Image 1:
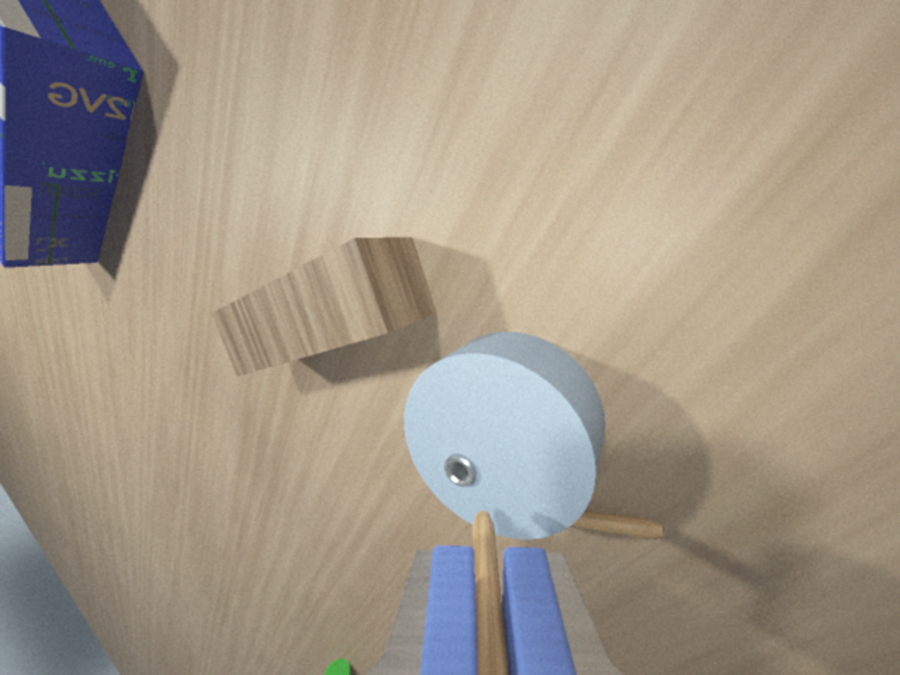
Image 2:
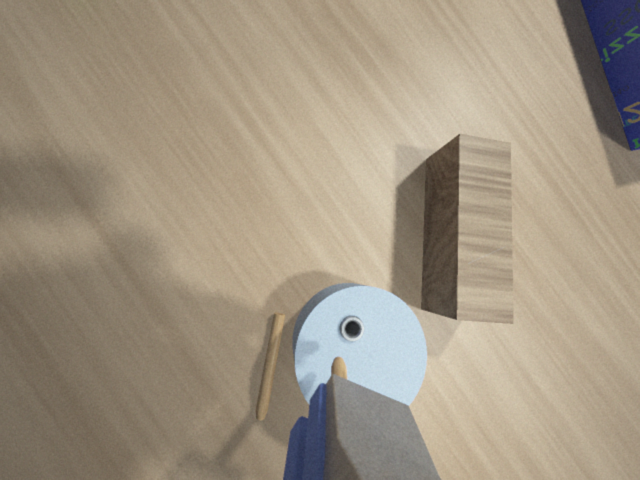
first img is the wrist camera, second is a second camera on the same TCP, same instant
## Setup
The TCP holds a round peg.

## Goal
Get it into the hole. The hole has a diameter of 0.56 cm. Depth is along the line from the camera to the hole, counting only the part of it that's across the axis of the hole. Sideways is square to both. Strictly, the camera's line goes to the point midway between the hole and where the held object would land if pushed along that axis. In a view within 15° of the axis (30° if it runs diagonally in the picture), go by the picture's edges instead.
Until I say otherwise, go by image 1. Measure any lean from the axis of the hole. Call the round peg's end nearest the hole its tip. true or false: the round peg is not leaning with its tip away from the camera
false
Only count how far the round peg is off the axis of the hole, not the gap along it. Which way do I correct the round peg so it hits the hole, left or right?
left
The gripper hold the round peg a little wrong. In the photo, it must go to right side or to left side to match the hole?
Left side
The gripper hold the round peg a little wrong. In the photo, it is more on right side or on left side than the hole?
Right side
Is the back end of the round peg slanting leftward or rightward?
It slants rightward.
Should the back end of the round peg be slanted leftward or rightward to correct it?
It should be slanted leftward.
